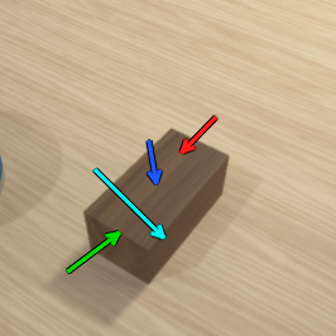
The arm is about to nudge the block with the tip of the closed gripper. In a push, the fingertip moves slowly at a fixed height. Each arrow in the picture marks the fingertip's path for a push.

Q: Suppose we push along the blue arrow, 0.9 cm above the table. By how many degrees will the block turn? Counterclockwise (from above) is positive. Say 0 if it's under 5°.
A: -22
